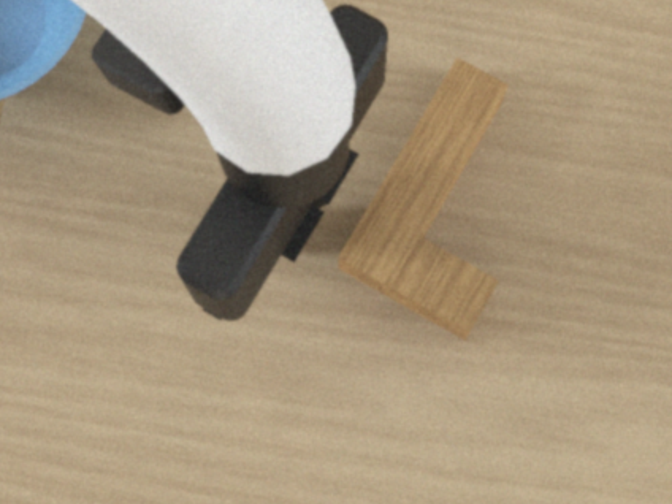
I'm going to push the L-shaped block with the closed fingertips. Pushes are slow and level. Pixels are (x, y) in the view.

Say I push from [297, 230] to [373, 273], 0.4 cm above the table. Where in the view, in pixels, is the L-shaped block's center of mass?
[428, 206]

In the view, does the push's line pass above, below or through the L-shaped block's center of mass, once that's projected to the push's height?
Below it

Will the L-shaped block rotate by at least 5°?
Yes
